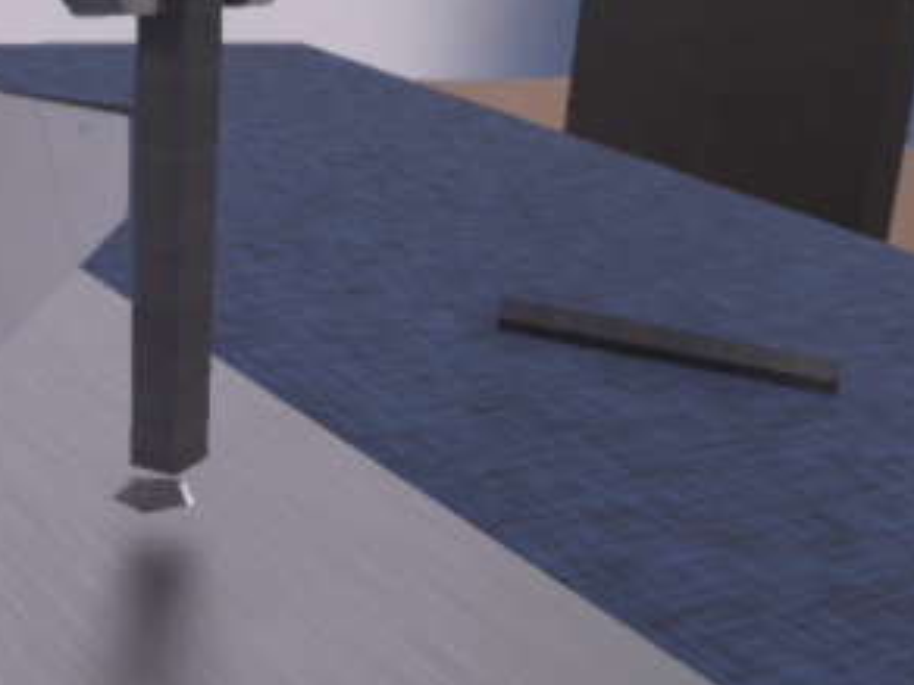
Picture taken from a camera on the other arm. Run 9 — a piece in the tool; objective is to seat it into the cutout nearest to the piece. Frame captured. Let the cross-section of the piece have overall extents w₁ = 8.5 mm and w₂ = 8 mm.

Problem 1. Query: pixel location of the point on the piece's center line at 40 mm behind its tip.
[174, 107]

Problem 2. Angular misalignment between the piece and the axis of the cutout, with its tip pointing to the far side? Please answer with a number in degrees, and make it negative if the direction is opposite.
8.2

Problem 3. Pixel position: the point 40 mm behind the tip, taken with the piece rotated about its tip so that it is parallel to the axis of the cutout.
[192, 93]

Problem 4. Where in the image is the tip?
[166, 454]

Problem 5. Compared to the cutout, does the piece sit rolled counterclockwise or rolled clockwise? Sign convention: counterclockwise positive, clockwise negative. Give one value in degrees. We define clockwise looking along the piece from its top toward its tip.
18.0

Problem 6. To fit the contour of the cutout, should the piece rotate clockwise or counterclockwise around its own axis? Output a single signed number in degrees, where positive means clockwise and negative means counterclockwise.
18.0

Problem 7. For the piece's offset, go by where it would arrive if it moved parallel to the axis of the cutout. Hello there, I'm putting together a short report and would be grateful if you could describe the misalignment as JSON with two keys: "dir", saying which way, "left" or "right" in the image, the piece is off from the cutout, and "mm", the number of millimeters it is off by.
{"dir": "right", "mm": 1}

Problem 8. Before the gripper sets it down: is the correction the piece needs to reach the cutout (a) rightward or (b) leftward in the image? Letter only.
b

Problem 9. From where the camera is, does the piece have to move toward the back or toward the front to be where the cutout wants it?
back

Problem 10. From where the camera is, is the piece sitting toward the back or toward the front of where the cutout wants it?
front

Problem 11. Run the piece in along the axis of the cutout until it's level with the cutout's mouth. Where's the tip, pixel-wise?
[163, 503]

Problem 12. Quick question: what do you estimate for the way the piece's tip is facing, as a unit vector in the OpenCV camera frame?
[-0.06, 0.92, 0.38]

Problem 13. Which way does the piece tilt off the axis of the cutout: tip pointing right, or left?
Right

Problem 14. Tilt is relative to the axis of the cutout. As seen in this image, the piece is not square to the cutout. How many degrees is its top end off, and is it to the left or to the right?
2.4 degrees, to the left

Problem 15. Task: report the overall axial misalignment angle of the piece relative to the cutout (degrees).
8.5 degrees

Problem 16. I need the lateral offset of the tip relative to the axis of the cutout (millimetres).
3 mm
